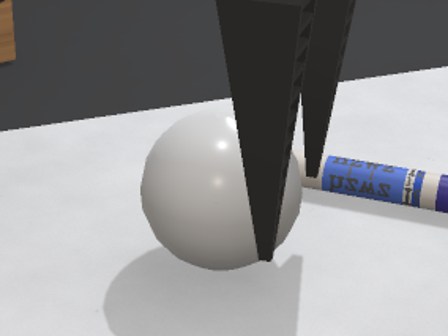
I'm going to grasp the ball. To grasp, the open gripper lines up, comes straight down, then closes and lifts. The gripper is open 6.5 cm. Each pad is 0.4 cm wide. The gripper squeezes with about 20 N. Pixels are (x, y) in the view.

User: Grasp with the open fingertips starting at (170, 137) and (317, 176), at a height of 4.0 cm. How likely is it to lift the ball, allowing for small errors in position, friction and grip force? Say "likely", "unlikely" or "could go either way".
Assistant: could go either way
